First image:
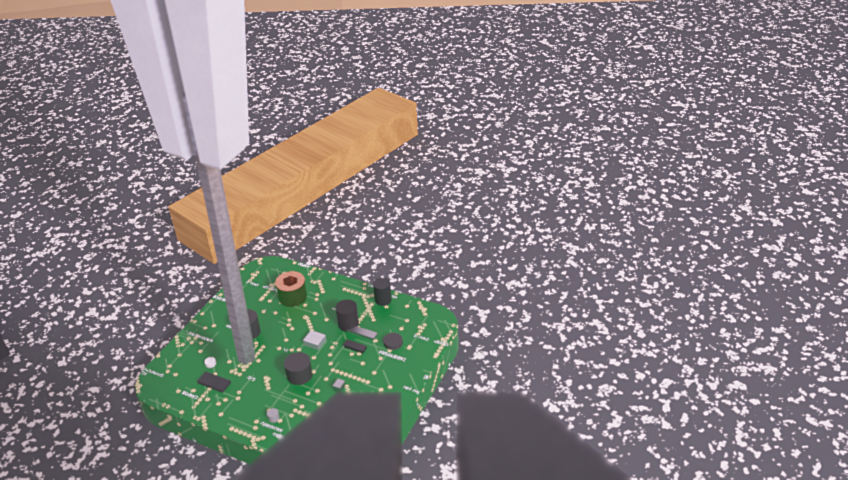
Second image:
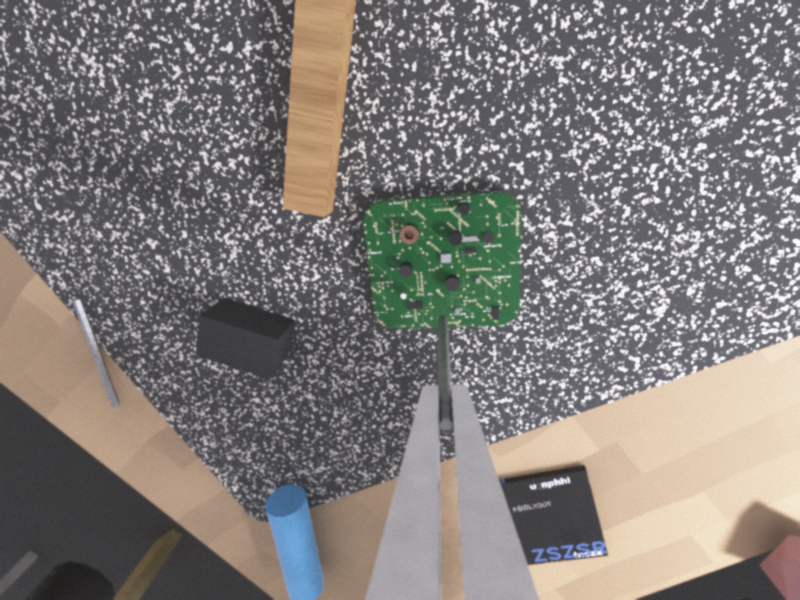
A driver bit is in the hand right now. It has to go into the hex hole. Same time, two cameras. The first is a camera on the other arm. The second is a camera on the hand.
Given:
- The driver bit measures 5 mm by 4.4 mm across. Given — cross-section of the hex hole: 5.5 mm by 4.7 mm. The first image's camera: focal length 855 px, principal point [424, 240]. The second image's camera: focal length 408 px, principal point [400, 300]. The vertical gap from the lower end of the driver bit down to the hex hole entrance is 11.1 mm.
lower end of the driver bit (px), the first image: [247, 358]
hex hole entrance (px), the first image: [289, 281]
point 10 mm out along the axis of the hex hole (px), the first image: [285, 257]
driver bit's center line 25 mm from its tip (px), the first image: [233, 291]
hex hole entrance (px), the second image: [409, 234]
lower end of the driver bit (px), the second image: [442, 318]
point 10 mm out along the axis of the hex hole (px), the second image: [407, 239]
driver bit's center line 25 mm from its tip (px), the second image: [443, 341]
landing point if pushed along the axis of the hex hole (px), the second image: [443, 310]
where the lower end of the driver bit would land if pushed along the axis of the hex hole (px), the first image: [253, 385]
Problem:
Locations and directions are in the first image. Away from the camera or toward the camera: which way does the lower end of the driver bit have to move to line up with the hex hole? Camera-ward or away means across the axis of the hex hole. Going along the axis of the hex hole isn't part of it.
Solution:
away
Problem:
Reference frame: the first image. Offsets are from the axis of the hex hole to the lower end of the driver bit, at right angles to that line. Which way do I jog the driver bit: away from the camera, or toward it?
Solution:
away
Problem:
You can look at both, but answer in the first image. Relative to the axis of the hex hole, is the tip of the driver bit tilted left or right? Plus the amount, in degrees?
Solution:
2 degrees left
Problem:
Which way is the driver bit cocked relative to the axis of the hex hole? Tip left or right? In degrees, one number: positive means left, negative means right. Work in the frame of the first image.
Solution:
2
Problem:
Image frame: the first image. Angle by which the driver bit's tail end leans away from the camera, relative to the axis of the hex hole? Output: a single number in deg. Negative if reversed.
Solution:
-2
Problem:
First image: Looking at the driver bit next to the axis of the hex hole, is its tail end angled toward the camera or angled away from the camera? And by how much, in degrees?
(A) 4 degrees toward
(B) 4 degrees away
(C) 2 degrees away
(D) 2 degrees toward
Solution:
D
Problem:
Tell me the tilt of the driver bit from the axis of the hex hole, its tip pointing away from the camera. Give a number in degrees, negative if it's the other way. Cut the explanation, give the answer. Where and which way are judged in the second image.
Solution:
1
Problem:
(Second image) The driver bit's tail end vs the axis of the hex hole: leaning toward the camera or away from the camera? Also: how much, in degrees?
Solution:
1 degree toward
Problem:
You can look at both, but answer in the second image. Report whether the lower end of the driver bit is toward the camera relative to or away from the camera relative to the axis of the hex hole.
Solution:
away
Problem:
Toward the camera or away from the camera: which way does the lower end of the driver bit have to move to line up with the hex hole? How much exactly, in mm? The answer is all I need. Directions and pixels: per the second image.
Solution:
36.7 mm toward
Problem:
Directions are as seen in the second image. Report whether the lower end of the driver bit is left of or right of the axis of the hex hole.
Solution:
right
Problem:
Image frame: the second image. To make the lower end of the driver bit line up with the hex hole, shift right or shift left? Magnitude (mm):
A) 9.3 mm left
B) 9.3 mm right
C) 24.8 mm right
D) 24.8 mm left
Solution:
D
